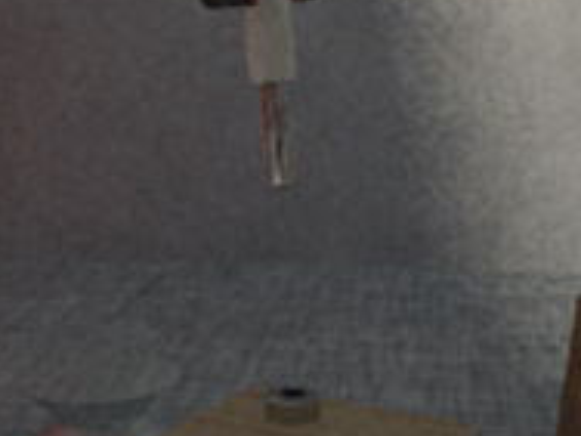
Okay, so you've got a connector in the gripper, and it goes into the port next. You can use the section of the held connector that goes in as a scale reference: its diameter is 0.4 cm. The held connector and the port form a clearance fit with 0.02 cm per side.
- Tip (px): [282, 186]
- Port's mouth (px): [292, 393]
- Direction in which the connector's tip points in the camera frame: [0.10, 0.95, 0.31]
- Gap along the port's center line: 36 mm
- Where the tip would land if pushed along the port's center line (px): [281, 392]
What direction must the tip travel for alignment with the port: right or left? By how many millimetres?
Right, 2 mm
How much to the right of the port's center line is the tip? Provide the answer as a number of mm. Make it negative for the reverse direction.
-2
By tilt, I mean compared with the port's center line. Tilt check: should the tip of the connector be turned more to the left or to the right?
left
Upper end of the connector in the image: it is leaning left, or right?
left
